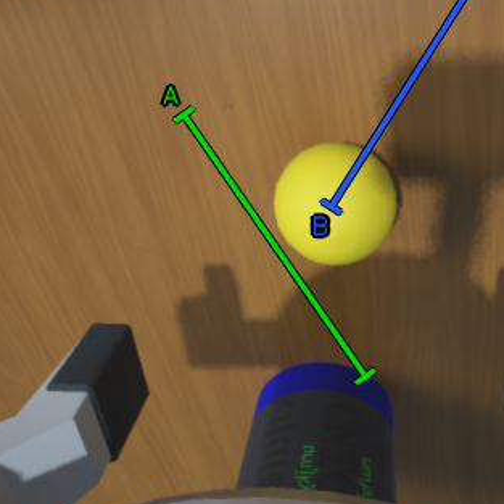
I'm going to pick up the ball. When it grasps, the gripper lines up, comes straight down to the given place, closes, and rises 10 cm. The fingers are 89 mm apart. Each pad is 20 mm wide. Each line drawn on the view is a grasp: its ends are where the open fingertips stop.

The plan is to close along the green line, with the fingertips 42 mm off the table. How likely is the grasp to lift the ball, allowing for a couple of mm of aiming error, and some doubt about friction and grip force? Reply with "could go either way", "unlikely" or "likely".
unlikely
